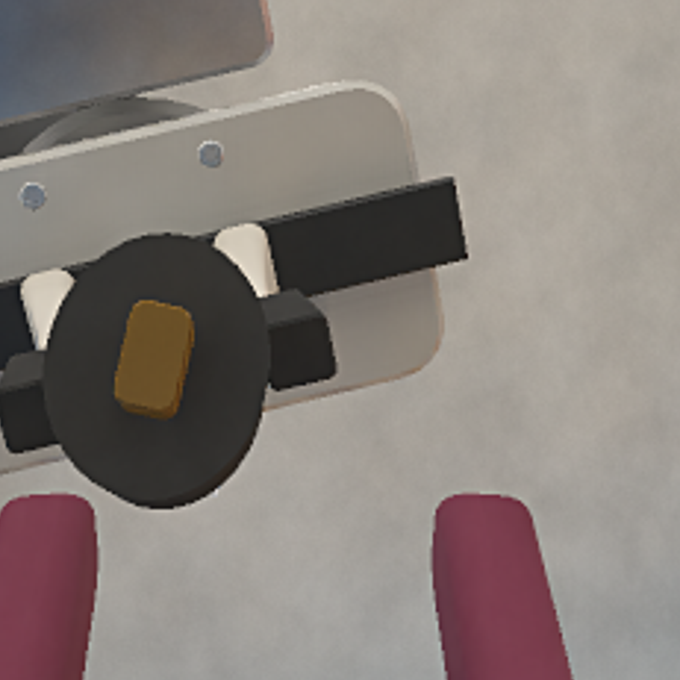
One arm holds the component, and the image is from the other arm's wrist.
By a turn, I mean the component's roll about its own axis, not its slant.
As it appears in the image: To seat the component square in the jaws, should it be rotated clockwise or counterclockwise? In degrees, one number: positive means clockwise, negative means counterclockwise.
-26
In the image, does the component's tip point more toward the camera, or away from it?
toward
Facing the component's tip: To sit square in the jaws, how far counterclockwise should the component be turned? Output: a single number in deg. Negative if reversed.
+26
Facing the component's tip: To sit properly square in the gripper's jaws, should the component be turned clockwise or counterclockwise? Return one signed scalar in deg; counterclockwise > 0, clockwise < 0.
+26
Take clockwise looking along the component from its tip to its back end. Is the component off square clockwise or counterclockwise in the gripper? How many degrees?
clockwise, 26 degrees
